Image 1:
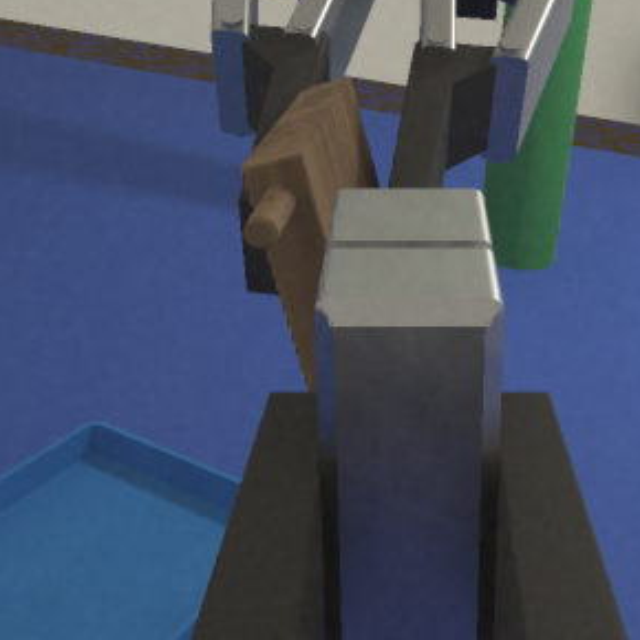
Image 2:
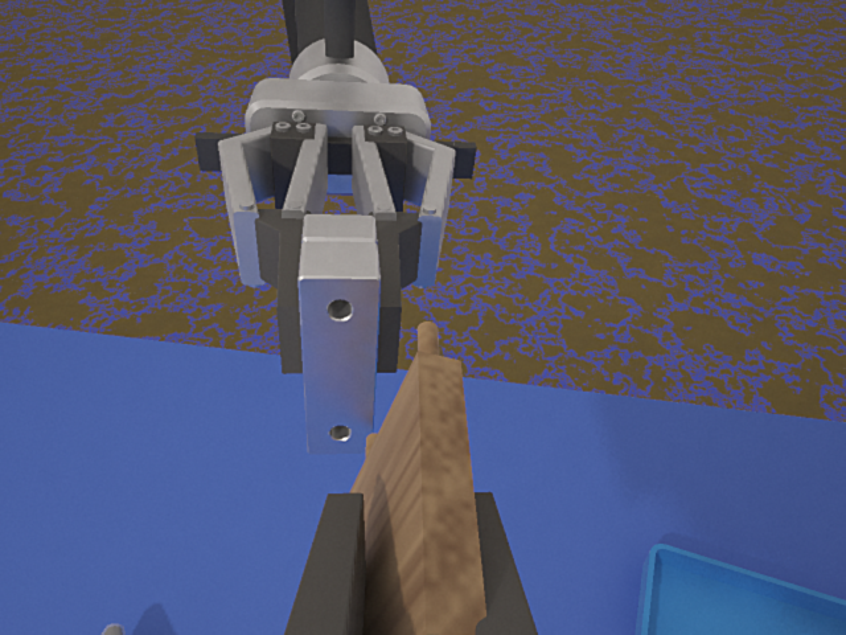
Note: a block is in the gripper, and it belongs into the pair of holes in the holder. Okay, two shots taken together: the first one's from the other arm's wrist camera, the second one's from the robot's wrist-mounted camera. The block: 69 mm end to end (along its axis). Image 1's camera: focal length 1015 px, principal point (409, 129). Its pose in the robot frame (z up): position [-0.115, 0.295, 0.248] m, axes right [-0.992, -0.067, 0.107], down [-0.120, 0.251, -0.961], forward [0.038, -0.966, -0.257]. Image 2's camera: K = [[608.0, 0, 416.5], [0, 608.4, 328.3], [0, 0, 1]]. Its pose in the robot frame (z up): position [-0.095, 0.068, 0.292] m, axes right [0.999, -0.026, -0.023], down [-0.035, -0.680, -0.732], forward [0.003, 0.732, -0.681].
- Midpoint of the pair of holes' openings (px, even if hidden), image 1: (409, 400)
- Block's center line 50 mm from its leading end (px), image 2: (398, 582)
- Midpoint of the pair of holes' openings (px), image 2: (340, 376)
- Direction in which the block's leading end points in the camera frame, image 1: [-0.07, 0.26, -0.96]
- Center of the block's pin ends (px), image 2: (398, 387)
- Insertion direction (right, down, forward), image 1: [0.00, 0.32, -0.95]
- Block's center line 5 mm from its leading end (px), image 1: (309, 358)
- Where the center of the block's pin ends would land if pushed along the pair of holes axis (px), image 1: (299, 395)
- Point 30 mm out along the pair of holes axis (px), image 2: (340, 472)
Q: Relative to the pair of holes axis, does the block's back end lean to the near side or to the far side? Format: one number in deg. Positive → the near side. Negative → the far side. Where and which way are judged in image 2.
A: -3.4
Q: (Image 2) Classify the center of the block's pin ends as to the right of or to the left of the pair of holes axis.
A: Right
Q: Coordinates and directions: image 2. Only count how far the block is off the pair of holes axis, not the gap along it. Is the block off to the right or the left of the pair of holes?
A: It's off to the right.
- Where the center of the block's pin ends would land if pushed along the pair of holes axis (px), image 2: (397, 374)
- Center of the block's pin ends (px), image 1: (302, 376)
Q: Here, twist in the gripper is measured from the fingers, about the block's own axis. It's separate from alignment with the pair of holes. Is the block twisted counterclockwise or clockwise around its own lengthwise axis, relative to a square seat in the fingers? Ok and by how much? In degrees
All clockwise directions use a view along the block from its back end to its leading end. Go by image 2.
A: Clockwise, 18.8°
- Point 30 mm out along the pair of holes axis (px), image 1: (409, 294)
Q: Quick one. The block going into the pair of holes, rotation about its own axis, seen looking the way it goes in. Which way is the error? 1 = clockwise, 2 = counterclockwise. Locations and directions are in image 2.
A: 1
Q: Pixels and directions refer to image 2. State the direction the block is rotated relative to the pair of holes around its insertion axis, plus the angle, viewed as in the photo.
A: clockwise, 14.4°
